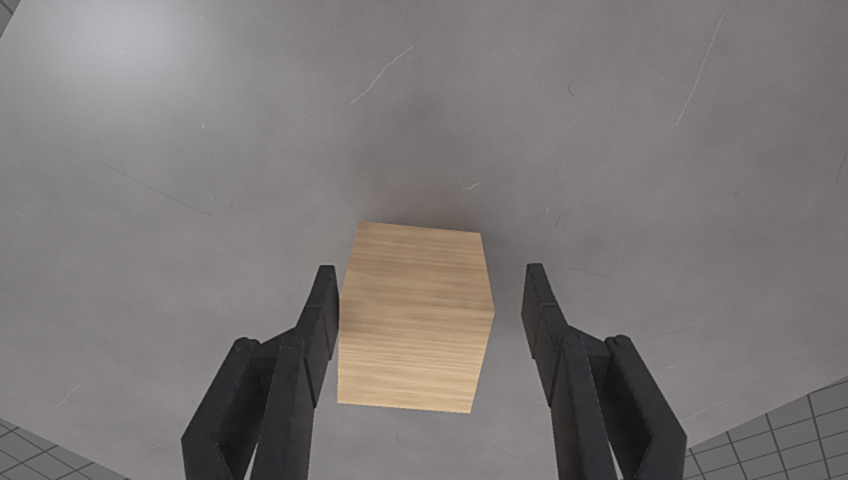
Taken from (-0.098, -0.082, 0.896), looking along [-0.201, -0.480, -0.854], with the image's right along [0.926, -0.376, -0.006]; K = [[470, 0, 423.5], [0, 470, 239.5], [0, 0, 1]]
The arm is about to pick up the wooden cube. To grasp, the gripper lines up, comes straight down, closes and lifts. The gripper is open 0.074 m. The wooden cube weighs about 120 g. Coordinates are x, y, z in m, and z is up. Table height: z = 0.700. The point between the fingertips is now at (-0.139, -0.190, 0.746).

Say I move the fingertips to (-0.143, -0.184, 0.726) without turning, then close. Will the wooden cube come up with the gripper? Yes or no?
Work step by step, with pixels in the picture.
Open fingertips: (334, 256) and (504, 255)
Their height above the table: 0.026 m
Way in: clear.
The fingers overlap it by 0.032 m from their tips.
Width at the pads: 0.059 m
Once gripped, the pads press on it head-on.
Weight: about 120 g
Center of mass: (412, 313), 0.027 m horizontally from the middle of where it's gripped
The pads can hold that.
Answer: Yes

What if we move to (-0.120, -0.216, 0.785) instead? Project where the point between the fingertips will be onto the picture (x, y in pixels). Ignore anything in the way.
(510, 398)

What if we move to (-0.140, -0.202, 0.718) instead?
(439, 273)

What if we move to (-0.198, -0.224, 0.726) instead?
(347, 352)

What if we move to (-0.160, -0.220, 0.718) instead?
(413, 313)

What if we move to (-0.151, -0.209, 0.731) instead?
(422, 310)

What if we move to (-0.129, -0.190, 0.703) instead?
(451, 228)

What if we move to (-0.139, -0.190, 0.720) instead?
(430, 255)

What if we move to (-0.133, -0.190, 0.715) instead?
(442, 244)
